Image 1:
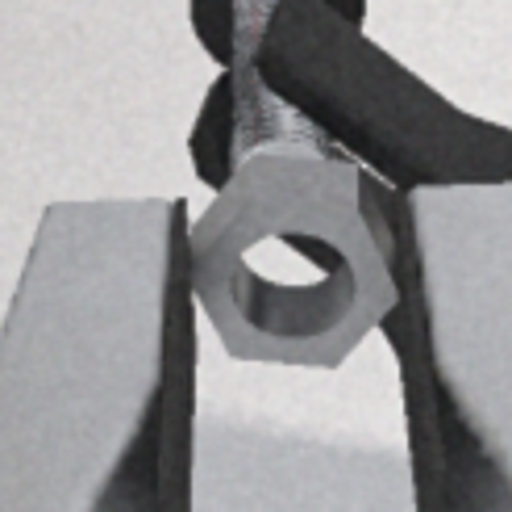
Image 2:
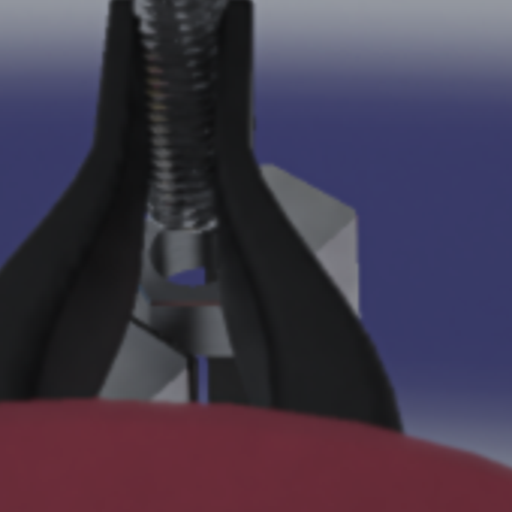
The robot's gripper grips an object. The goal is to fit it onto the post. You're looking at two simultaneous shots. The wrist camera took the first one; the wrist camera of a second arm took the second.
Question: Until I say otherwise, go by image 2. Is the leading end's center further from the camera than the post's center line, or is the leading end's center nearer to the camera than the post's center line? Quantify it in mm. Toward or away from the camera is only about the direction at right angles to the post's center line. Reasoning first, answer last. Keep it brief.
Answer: Image 2: leading end at (194, 251), post at (188, 205)
Image 1: leading end at (294, 234), post at (283, 188)
Let g be the gap along the axis, d the offset away from image 2's camera, and s the offset to the right in image 2
s ≈ 0.5 mm
In image 2 it looks 4.2 mm out along the axis: 0.74 g - 0.67 d = 4.2
In image 1 it looks 0.7 mm across the axis (right is positive): -0.73 d - 0.68 s = 0.7
Solving: g = 4.4 mm, d = -1.4 mm
=> Nearer, 1.4 mm
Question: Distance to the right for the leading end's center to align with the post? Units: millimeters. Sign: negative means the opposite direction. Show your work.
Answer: Leading end at (194, 251), post at (188, 205)
Gap along the axis ≈ 4.4 mm
Pushed straight on, it lands at (193, 215)
Its miss has a component of 5.2 px to the right
Scale that way ≈ 10.94 px/mm
Offset = 5.2 / 10.94 = 0.5 mm
=> -0.5
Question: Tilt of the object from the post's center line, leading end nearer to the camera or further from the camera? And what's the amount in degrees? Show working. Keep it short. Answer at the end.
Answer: Leading end at (194, 251)
10 mm back along its center line: (198, 324)
If it were straight, that would be at (197, 327)
The difference has a component of 2.8 px further from the camera
At about 7.82 px/mm, that's 2.8 / 7.82 = 0.4 mm
Its back end leans asin(0.4 / 10) = 2° that way, so its leading end points nearer to the camera
=> Nearer, 2°
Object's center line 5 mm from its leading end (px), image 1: (293, 272)
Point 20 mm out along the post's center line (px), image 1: (289, 347)
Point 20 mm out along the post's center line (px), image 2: (193, 358)
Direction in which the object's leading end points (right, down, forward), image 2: [-0.01, -0.83, -0.56]
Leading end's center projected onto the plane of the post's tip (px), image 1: (293, 203)
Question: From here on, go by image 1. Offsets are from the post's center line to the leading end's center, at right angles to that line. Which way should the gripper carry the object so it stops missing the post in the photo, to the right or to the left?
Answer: It should carry it to the left.
